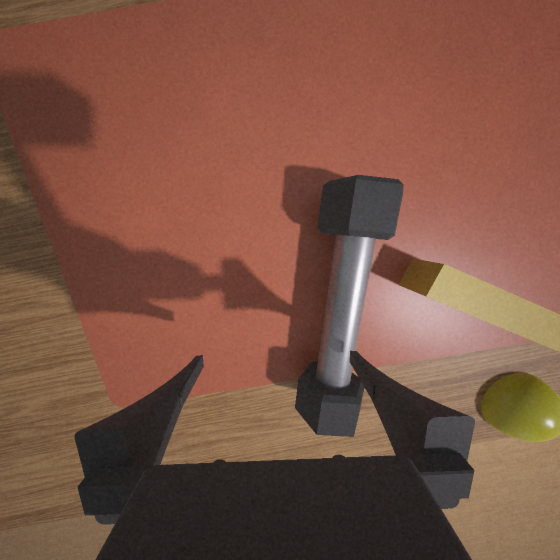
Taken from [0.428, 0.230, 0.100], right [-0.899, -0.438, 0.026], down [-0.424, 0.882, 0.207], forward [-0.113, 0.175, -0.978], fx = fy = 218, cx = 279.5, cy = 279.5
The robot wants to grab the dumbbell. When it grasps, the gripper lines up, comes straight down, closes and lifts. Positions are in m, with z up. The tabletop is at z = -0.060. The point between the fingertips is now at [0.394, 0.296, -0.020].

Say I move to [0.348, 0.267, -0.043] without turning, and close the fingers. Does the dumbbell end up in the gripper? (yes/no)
yes

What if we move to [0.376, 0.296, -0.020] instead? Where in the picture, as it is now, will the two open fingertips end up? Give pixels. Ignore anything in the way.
[231, 371] and [374, 367]
